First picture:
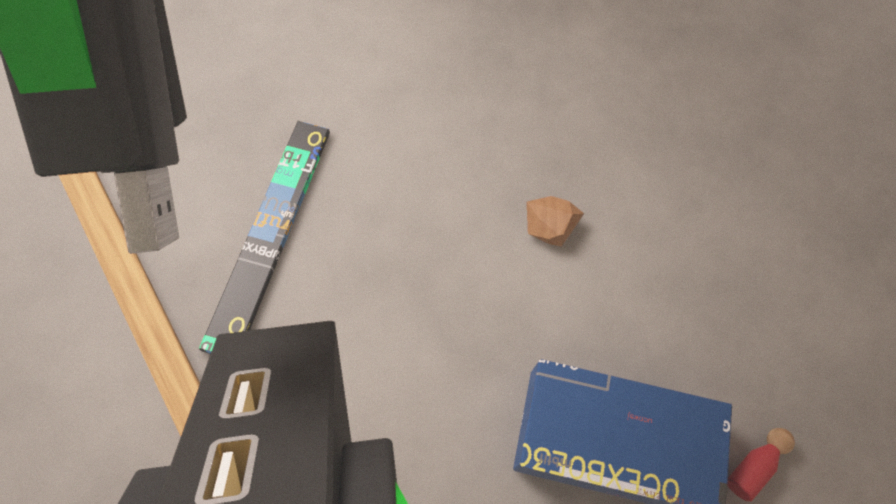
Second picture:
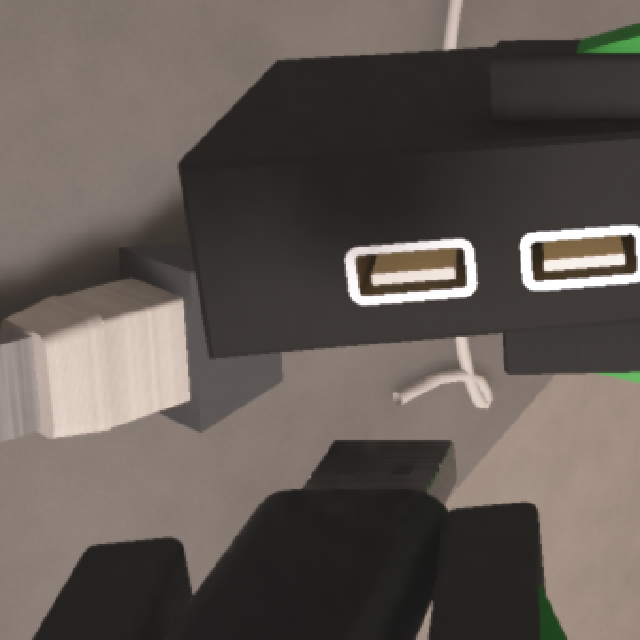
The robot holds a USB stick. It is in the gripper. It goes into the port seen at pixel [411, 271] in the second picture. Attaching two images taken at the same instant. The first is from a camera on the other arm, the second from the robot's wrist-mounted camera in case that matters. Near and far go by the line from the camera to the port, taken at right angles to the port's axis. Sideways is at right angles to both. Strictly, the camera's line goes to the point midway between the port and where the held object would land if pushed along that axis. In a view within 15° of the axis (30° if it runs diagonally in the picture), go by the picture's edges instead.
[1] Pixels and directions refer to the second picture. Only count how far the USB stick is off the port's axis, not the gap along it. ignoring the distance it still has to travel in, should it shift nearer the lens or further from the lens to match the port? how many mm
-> nearer the lens, 8.7 mm
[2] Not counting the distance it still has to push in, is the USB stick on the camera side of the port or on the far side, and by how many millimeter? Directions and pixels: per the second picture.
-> On the far side, 8.7 mm.
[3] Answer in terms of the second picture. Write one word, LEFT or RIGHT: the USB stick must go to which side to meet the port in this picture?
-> LEFT
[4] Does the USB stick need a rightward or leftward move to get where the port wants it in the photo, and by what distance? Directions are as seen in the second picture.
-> Leftward, 2.8 mm
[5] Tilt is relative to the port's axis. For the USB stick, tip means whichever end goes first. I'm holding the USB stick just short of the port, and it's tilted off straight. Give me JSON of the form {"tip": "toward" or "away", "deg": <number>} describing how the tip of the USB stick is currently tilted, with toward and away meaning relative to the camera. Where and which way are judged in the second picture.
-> {"tip": "toward", "deg": 3}
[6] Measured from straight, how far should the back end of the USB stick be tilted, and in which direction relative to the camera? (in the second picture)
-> 3°, toward the camera
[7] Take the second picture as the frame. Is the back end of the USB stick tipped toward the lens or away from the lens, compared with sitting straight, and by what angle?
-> Away from the lens, 3°
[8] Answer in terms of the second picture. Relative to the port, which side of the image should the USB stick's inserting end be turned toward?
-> Left
